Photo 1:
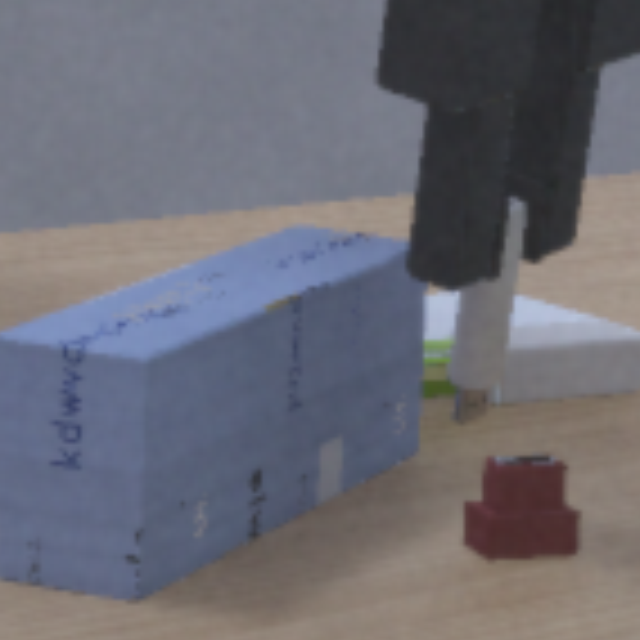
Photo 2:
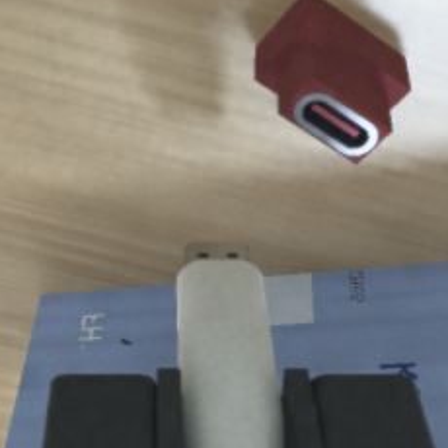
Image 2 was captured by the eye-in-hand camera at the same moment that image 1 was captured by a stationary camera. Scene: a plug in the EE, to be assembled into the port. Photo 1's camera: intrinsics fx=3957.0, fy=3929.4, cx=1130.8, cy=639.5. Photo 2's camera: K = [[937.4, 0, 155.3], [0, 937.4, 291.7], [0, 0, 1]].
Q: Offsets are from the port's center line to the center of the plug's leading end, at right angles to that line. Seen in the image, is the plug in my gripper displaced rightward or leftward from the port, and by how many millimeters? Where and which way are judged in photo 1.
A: Leftward, 9.5 mm
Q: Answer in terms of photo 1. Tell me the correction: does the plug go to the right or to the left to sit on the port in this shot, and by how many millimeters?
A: To the right, 9.5 millimeters
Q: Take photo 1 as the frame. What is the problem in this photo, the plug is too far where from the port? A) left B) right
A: A
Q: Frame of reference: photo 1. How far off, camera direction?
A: 20.8 mm too far from the camera.
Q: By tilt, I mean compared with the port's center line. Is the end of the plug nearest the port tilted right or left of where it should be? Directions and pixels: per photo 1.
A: left
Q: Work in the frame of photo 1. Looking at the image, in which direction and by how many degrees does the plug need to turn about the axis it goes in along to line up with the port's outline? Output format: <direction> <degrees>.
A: clockwise 34
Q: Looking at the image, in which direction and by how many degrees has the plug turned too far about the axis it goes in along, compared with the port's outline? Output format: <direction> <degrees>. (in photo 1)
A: counterclockwise 34
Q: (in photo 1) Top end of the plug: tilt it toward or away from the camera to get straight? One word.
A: away
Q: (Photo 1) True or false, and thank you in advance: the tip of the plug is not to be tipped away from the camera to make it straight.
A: True
